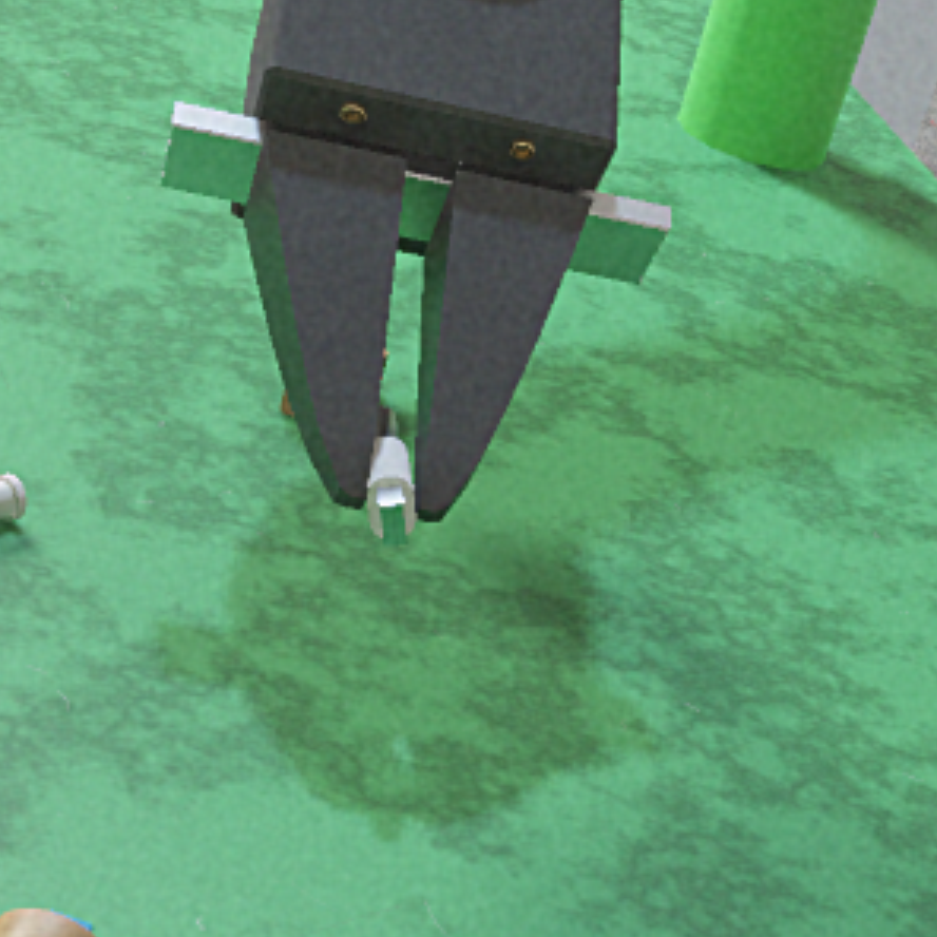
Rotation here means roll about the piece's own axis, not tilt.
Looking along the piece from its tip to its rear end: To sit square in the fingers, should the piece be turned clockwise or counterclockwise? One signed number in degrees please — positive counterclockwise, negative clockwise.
-18
